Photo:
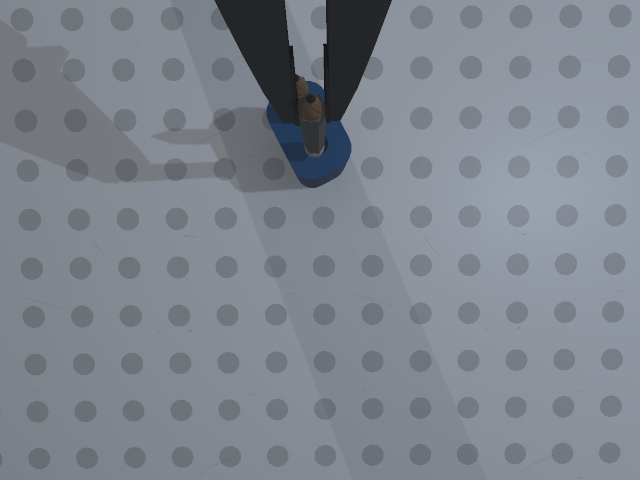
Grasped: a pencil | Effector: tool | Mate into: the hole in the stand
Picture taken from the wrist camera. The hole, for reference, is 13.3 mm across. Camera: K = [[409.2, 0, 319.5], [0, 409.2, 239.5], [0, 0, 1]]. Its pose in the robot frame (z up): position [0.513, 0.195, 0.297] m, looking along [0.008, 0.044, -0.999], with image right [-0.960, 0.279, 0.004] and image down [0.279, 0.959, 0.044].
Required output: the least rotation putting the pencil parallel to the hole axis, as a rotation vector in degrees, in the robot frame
[0, 0, 0]
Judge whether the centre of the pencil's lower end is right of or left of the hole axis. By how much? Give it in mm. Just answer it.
left, 1.1 mm
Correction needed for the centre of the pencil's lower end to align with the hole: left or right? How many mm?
right, 1.1 mm
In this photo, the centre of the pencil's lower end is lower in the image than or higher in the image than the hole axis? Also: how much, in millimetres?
lower, 4.2 mm
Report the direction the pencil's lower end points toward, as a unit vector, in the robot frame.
[-0.01, -0.01, -1.00]
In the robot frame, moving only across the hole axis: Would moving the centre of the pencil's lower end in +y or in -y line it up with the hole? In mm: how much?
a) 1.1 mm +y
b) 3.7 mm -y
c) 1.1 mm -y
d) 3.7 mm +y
b
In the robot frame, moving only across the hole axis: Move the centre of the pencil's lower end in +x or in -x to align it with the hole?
-x
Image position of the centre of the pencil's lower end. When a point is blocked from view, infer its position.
(314, 147)
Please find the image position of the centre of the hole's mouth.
(316, 143)
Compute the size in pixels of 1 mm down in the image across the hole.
1.8
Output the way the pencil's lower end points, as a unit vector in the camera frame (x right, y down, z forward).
[0.00, -0.05, 1.00]
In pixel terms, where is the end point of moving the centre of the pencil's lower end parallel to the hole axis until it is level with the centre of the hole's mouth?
(314, 151)
